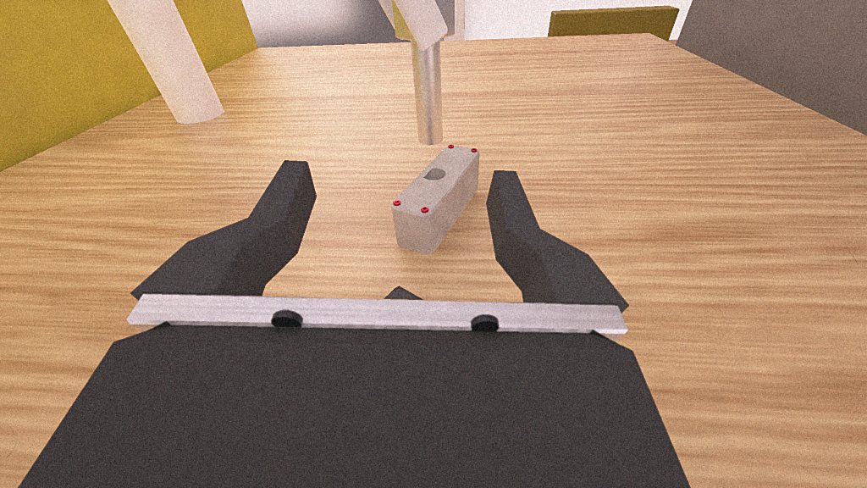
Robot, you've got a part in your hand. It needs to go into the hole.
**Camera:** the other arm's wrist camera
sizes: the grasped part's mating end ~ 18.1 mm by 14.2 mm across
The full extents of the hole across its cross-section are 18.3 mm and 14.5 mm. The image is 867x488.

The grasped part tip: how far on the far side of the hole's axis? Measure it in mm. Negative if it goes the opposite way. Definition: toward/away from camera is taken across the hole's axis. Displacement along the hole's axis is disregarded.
5.4
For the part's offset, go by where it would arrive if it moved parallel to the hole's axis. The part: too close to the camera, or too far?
Too far
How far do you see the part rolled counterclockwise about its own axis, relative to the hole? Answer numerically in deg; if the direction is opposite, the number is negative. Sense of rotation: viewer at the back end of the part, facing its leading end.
-21
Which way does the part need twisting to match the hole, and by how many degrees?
Counterclockwise, 21°
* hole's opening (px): (434, 174)
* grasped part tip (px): (430, 139)
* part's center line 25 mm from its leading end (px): (428, 104)
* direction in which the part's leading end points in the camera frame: [0.05, 0.75, 0.66]
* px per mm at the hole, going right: 1.3
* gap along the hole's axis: 25.5 mm
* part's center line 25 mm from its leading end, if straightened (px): (428, 104)
